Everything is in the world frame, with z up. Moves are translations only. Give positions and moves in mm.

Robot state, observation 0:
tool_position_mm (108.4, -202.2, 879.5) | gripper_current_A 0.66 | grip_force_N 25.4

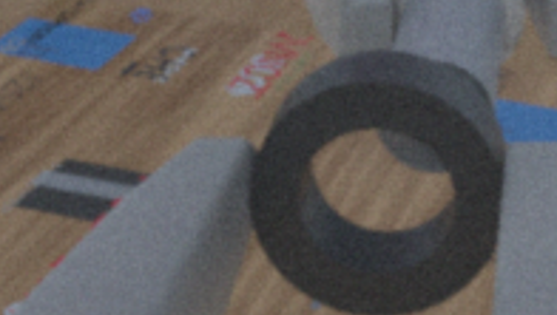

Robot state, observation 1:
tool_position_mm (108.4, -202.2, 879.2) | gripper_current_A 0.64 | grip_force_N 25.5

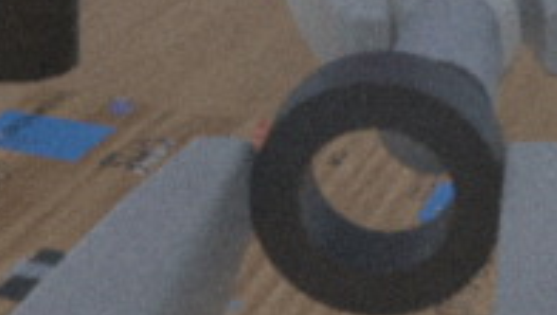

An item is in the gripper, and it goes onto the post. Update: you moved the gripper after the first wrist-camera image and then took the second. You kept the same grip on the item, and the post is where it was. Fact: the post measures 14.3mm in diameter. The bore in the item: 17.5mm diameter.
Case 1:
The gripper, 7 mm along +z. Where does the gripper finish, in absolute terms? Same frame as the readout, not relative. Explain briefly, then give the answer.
Now at (108.4, -202.2, 879.2)
Move by (0.0, 0.0, 7.0)
x: 108.4 + 0.0 = 108.4
y: -202.2 + 0.0 = -202.2
z: 879.2 + 7.0 = 886.2
Answer: (108.4, -202.2, 886.2)
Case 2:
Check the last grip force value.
25.5 N
